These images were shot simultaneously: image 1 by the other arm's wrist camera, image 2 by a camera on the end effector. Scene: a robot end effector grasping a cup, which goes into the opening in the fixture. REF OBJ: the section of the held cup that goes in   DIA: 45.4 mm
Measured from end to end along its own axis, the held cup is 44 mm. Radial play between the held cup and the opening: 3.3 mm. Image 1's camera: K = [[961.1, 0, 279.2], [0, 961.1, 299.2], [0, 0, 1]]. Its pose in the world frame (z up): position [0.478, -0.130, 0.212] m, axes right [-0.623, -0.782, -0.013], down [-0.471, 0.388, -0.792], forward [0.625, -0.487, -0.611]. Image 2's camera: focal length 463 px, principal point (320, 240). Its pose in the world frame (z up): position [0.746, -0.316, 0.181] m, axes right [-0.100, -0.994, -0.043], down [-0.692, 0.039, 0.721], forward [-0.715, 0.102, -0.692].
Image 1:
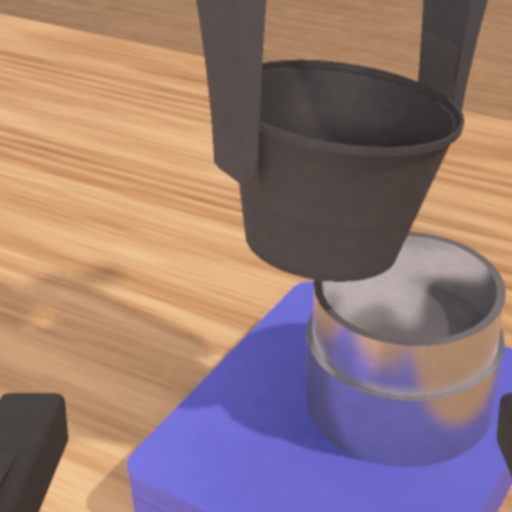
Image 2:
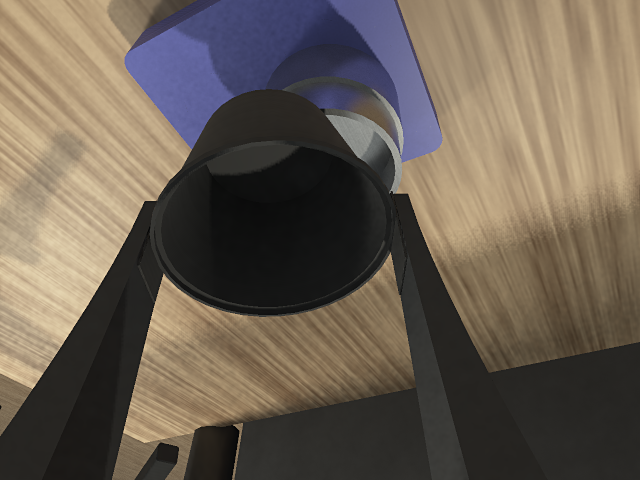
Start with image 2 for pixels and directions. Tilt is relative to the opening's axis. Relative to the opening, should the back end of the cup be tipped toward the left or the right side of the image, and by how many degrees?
Toward the left side, 9 degrees
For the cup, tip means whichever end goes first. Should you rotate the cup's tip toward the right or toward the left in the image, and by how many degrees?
Toward the right, 9°
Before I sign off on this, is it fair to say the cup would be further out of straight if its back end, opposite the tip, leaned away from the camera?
No
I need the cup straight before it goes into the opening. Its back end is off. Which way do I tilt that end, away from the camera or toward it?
Away from the camera.
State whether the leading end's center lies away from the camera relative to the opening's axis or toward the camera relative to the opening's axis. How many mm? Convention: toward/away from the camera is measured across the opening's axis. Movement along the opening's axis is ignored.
toward, 15.9 mm
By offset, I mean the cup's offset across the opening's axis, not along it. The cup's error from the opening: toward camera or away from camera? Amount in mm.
Toward camera, 15.9 mm.
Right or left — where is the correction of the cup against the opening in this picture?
Right
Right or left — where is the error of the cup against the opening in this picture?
Left
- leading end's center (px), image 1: (321, 242)
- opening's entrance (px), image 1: (408, 284)
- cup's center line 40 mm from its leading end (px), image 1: (341, 114)
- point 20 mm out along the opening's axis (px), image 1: (413, 228)
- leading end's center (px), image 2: (269, 151)
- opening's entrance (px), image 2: (327, 174)
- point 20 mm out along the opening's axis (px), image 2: (325, 210)
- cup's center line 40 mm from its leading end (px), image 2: (276, 233)
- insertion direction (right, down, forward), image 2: [0.04, -0.72, 0.69]
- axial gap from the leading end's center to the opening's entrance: 11.9 mm
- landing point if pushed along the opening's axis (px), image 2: (273, 132)
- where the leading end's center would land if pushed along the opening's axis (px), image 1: (320, 274)
